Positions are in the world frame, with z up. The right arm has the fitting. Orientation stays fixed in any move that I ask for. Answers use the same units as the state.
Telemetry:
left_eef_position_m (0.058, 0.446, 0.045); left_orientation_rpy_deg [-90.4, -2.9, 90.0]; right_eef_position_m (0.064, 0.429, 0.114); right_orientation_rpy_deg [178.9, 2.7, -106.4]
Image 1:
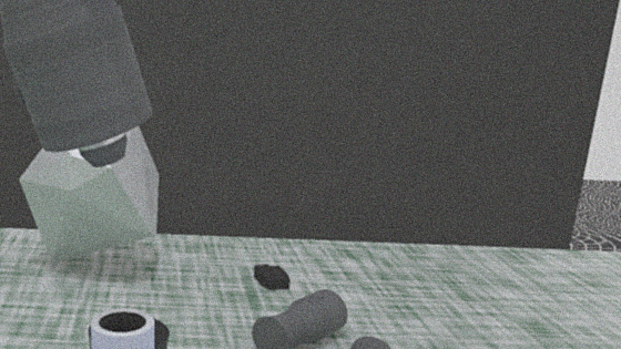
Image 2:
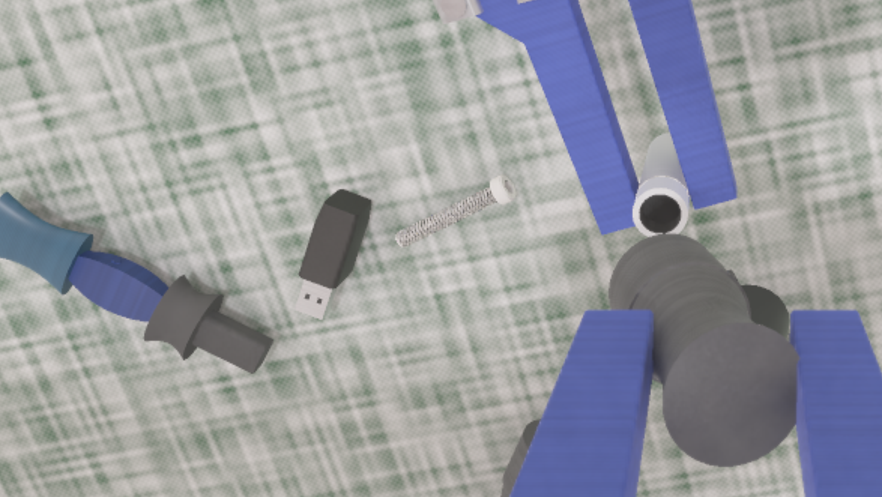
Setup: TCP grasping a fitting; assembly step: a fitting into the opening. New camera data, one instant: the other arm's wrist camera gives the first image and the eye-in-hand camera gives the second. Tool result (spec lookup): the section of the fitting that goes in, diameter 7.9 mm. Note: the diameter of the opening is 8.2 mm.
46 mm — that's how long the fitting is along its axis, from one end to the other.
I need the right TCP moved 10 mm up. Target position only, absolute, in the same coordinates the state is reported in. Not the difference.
(0.064, 0.429, 0.124)
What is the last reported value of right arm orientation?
[178.9, 2.7, -106.4]
